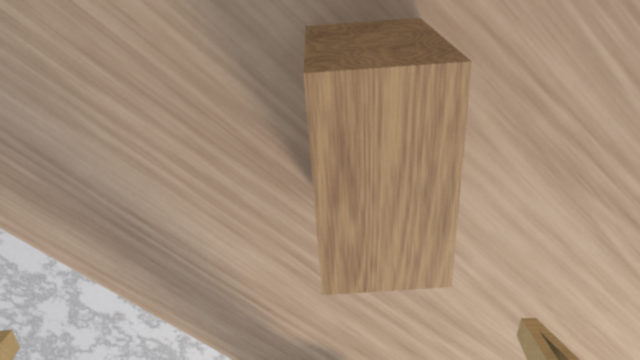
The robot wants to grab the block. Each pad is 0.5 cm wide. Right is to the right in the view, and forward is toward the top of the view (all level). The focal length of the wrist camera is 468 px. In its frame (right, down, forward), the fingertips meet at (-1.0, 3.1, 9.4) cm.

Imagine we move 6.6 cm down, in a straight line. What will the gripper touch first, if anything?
Nothing
